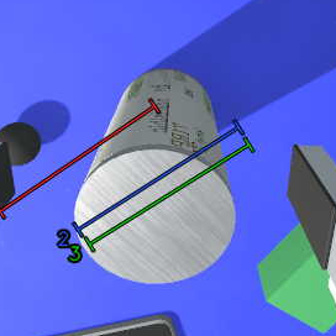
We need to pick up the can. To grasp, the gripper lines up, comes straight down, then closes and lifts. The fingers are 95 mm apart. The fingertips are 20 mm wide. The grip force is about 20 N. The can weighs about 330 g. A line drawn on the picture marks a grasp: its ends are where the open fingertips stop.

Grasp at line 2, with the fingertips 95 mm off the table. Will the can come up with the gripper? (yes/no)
yes
